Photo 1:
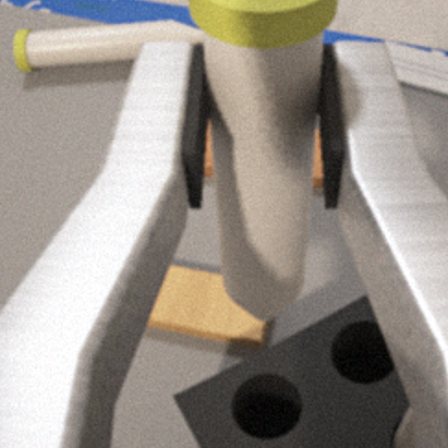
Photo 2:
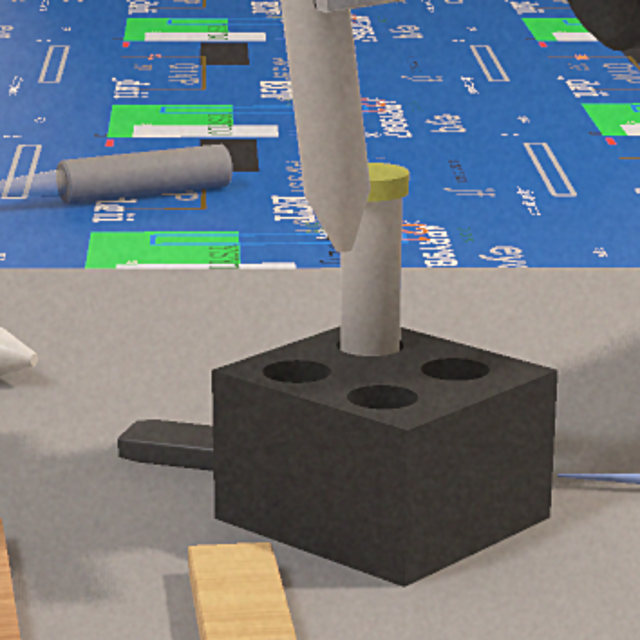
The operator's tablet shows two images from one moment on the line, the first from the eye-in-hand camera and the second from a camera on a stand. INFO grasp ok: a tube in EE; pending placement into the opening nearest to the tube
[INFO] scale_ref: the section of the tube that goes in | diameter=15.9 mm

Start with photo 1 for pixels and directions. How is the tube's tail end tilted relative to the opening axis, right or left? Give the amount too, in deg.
right, 4 degrees
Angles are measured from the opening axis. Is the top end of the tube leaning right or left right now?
Right
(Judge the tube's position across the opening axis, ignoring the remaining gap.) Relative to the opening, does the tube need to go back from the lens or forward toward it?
Forward toward the lens, 9.8 mm.
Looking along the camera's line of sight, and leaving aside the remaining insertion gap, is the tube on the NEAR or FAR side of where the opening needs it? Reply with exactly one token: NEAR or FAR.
FAR
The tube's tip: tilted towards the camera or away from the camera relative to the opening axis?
towards
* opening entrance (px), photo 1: (267, 406)
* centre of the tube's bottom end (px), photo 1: (263, 313)
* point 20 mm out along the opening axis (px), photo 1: (262, 383)
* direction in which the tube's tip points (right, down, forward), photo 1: [0.00, 0.76, 0.65]
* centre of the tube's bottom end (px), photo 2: (344, 250)
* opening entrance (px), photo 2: (382, 397)
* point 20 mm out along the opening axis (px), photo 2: (383, 320)
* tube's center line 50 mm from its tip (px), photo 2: (319, 40)
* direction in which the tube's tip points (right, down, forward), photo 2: [0.11, 0.90, 0.43]
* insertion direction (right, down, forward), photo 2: [-0.01, 0.90, 0.44]
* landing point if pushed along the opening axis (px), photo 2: (343, 400)
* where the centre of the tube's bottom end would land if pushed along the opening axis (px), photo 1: (271, 369)
